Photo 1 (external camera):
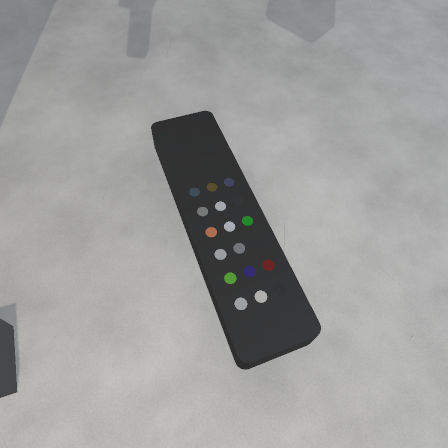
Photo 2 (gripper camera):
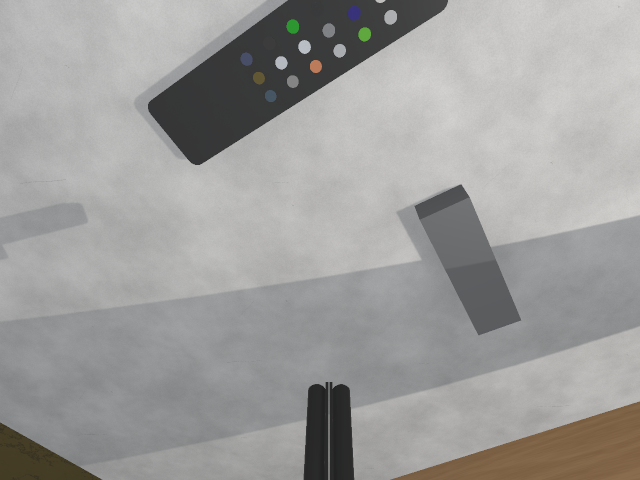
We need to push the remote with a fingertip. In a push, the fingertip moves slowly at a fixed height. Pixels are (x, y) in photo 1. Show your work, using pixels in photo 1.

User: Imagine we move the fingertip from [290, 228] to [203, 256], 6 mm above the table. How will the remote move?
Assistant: Center of mass: [222, 219]
Looking along the push, its line passes 20 mm left of the center of mass.
Pushing on the left turns it clockwise.
Answer: It slides, and turns clockwise by about 30° (seen from above).
